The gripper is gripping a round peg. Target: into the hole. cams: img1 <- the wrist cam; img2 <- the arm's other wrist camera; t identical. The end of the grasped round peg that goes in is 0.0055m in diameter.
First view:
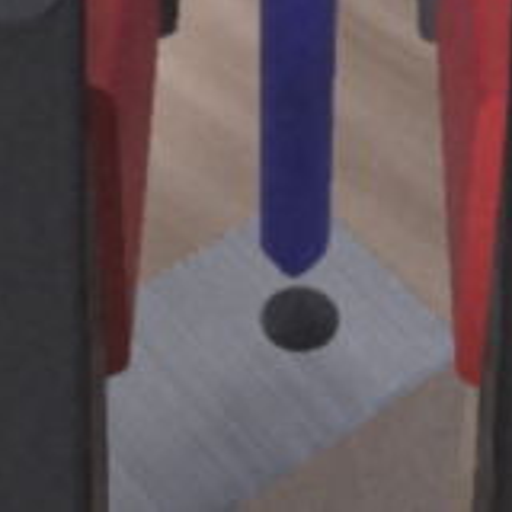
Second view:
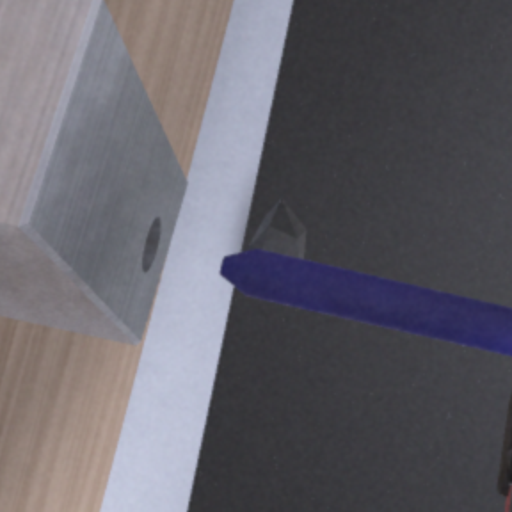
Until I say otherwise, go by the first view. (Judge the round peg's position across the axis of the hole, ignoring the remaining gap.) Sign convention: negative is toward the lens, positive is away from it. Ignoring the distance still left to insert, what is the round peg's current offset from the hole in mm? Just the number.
-1.5
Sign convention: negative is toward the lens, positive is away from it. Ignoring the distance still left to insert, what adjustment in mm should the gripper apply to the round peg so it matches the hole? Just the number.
1.5
